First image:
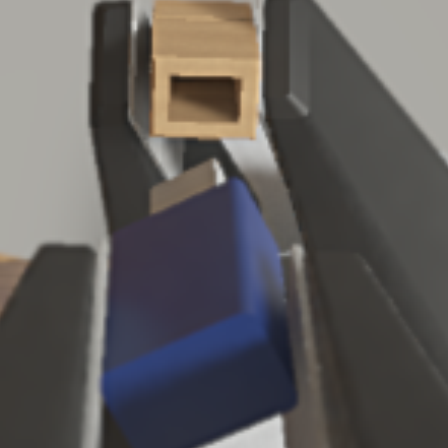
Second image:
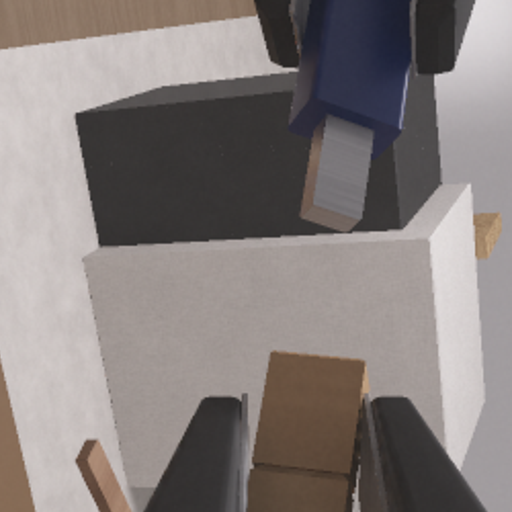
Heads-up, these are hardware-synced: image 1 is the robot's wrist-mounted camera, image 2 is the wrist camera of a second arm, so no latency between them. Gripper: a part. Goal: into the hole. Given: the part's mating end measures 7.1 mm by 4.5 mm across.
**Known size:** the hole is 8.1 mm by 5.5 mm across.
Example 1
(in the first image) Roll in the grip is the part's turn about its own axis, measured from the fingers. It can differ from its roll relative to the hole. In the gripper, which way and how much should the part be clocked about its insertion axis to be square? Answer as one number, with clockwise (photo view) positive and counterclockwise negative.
29°
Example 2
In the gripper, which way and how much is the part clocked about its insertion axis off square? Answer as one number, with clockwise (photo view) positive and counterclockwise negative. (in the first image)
-29°
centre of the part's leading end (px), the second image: (330, 219)
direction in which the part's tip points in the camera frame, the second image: [-0.15, 0.93, -0.33]
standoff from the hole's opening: 20.0 mm
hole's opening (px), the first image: (204, 99)
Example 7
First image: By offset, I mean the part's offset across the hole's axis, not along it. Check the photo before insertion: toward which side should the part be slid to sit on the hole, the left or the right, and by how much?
The right, 1.7 mm
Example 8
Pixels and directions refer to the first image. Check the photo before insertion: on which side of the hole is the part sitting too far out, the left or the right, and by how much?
The left, 1.7 mm
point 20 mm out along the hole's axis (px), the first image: (209, 167)
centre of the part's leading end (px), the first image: (193, 190)
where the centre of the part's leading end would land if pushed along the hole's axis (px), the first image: (190, 120)
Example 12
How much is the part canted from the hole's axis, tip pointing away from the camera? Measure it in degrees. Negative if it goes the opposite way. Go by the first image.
1
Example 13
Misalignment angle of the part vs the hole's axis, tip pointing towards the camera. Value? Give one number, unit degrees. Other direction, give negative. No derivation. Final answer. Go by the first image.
-1
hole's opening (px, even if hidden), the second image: (321, 367)
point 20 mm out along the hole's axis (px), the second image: (343, 229)
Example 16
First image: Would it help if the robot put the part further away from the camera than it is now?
No
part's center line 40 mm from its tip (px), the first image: (197, 385)
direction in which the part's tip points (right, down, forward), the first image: [0.05, -0.41, 0.91]
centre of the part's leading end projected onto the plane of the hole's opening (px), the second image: (308, 358)
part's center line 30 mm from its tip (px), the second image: (358, 33)
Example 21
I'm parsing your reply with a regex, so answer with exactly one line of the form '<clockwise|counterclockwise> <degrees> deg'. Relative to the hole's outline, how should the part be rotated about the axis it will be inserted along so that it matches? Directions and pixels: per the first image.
clockwise 29 deg
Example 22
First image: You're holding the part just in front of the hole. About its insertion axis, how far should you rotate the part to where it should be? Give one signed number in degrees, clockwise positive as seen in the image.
+29°
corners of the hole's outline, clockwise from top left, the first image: (169, 75), (242, 77), (239, 123), (167, 121)
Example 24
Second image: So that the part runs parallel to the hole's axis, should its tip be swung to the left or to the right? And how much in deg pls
0°
